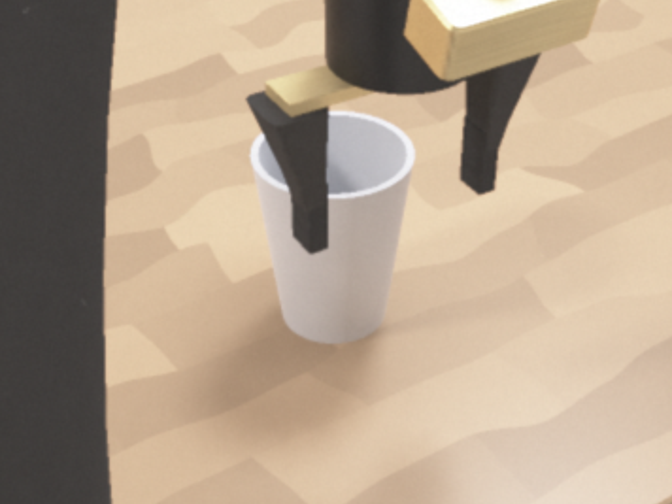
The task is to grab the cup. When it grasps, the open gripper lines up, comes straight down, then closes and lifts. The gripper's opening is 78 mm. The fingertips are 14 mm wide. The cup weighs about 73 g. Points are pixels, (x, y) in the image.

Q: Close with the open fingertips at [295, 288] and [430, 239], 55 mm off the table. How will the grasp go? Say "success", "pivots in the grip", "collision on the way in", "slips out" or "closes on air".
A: slips out
